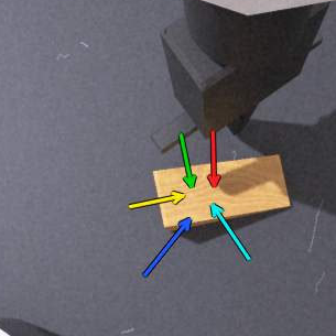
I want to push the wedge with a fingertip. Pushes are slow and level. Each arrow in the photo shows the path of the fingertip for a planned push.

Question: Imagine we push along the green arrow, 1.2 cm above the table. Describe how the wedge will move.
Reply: It slides, and turns counterclockwise by about 20° (seen from above).
